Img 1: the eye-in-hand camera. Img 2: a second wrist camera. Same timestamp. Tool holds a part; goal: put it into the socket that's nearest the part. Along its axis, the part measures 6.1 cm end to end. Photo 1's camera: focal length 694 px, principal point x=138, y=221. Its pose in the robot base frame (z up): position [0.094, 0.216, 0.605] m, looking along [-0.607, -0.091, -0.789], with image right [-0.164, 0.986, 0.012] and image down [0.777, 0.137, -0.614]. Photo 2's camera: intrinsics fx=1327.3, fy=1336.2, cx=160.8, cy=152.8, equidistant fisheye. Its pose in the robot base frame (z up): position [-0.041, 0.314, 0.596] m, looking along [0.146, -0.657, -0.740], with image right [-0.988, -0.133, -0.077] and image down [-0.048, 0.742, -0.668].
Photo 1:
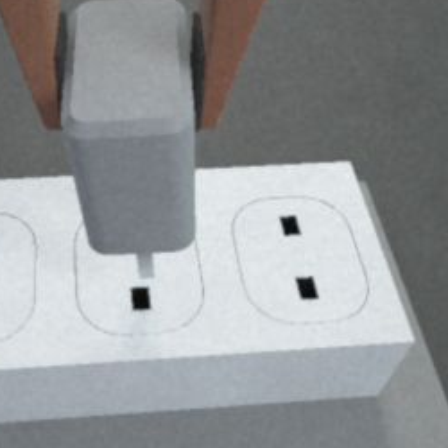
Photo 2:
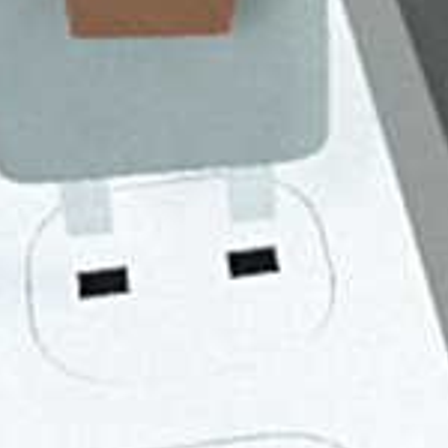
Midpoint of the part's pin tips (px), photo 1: x=146, y=235
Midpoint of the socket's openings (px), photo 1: x=137, y=265
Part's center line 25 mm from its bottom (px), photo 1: x=139, y=173
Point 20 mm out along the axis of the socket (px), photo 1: x=138, y=222
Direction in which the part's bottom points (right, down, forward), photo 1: [0.08, 0.61, 0.79]
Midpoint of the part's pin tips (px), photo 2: x=171, y=221
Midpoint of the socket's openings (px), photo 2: x=178, y=272
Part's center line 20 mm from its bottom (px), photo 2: x=158, y=109
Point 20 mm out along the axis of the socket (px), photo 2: x=168, y=182
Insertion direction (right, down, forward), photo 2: [0.08, 0.67, 0.74]
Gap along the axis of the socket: 14.5 mm
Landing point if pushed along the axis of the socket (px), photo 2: x=178, y=284
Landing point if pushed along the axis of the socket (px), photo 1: x=145, y=265
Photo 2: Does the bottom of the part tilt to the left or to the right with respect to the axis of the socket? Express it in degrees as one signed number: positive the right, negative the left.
0
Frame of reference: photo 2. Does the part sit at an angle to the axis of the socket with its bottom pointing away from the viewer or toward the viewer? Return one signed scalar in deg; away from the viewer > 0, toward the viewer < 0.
-5
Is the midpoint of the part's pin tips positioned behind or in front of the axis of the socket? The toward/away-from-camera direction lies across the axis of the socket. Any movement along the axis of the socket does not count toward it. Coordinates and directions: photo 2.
In front
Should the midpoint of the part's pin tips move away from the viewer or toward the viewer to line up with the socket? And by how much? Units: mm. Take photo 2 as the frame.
2.2 mm away
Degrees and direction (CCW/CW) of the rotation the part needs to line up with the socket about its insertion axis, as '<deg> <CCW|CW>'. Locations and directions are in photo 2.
4 CCW
